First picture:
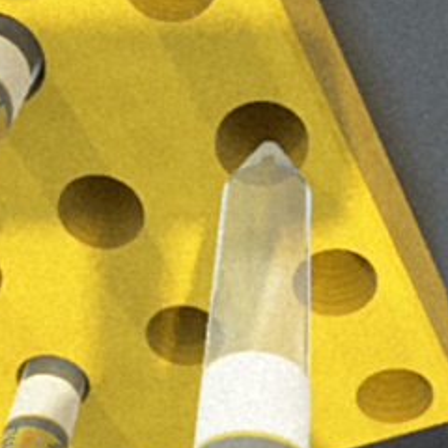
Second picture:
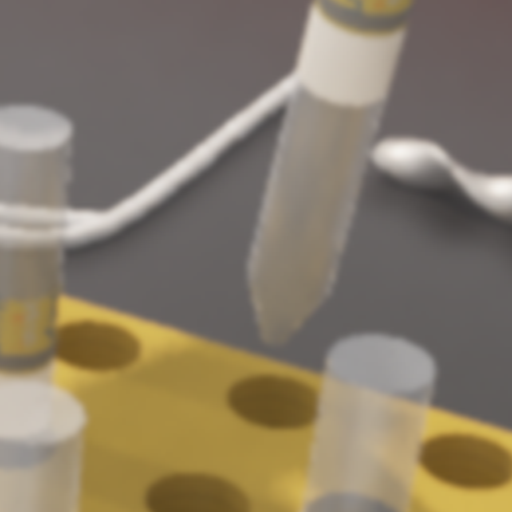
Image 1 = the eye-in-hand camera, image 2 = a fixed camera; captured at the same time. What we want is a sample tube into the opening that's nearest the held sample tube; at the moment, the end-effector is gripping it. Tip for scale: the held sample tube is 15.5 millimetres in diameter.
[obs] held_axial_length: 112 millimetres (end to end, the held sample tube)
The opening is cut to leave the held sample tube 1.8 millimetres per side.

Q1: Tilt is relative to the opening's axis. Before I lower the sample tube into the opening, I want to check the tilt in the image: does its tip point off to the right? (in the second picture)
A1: No
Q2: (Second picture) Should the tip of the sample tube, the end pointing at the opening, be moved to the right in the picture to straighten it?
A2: Yes
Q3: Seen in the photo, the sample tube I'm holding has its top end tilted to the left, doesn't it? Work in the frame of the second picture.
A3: No
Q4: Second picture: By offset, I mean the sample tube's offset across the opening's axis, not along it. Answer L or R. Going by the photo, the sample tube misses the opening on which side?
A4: L
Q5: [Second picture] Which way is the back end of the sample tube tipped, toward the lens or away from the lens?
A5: Toward the lens
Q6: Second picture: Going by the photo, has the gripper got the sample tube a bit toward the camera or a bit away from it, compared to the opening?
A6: A bit away from the camera, 4.5 mm.
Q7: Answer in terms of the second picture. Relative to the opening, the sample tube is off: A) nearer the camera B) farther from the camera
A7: B
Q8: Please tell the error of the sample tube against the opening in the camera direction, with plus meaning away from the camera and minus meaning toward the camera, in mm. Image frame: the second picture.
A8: +4.5 mm
